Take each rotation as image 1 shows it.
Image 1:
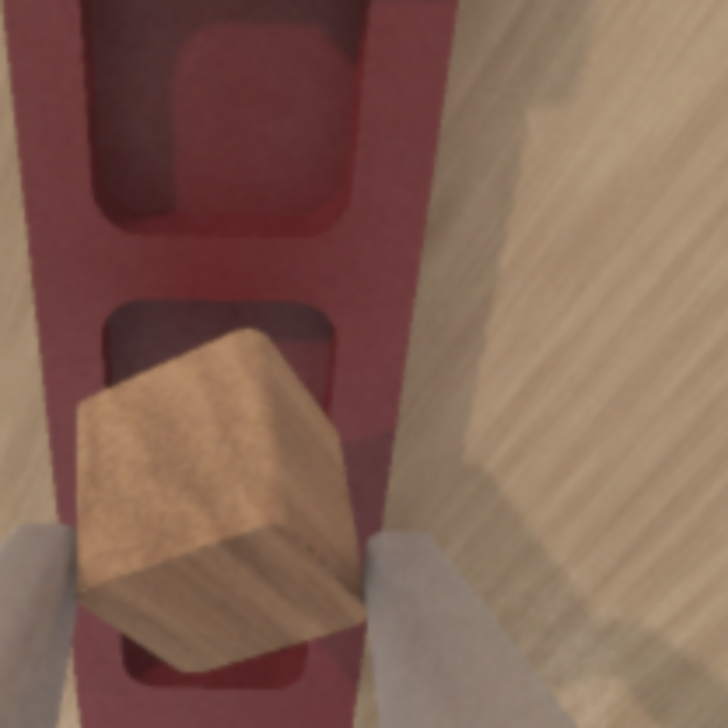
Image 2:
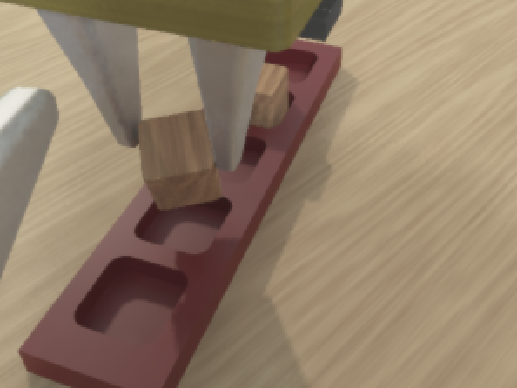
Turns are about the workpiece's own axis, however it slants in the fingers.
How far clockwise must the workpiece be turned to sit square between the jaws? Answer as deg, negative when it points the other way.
29.3
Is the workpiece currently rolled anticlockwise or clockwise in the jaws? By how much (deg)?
anticlockwise, 29.3°
